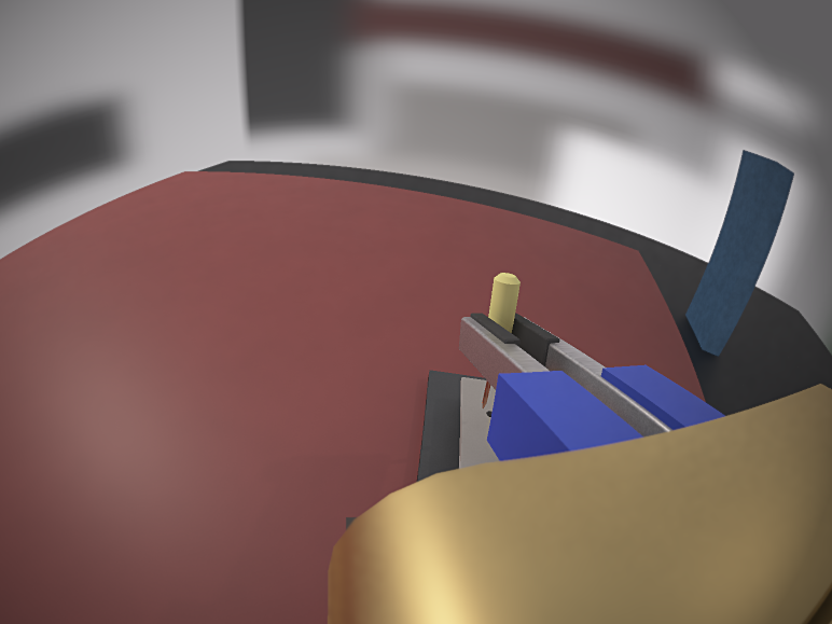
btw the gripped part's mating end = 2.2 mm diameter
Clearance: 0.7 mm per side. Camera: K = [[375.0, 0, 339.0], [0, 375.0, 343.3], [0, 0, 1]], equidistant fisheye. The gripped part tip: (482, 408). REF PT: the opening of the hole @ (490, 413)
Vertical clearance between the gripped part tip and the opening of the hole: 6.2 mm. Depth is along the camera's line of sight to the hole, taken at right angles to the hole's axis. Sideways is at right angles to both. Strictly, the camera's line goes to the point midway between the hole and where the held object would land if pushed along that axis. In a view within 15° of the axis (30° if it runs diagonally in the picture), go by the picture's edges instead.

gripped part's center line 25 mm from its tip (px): (493, 358)
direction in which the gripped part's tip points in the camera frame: [0.01, 0.90, 0.44]
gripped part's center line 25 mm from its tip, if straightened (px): (498, 366)
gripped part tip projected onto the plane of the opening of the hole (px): (479, 418)

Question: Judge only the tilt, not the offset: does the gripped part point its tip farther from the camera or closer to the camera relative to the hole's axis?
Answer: closer

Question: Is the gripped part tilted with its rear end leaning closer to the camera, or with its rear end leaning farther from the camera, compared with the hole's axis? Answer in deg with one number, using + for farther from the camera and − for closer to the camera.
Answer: 10.6

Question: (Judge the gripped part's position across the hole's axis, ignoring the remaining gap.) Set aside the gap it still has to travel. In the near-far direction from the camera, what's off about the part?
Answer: It's too near the camera.

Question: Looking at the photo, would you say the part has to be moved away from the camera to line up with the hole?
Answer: Yes

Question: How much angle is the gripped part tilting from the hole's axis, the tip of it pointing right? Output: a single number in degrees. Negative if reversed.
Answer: 6.7
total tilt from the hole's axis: 12.5°
